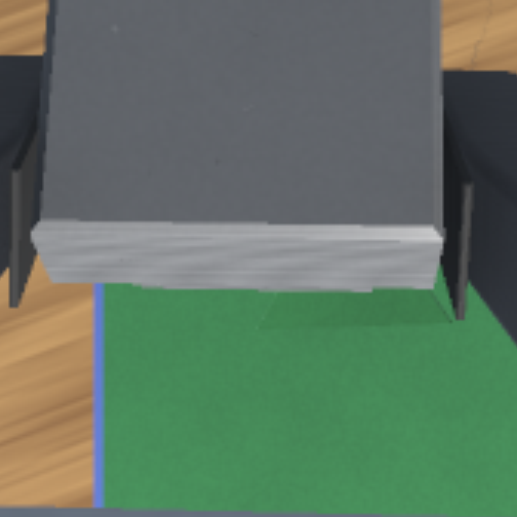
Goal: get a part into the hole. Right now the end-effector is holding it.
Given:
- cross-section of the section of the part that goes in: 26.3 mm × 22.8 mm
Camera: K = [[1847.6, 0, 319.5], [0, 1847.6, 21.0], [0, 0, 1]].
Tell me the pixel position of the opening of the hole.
(352,271)
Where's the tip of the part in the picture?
(258,226)
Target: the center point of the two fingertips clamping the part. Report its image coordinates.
(244,118)
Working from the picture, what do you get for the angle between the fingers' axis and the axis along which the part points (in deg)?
35.4°
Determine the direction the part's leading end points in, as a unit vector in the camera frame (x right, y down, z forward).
[0.00, 0.40, 0.92]
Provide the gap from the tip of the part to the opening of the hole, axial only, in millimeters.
38.2 mm
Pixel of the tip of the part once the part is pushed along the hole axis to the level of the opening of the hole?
(253,310)
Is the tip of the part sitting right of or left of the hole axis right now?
Left
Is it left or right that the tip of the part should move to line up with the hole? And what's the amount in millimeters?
Right, 12.4 mm
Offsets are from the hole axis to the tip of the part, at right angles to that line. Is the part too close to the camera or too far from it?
Too close
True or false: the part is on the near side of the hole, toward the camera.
True
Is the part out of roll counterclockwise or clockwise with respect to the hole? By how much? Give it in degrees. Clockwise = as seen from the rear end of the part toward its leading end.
Clockwise, 3.6°
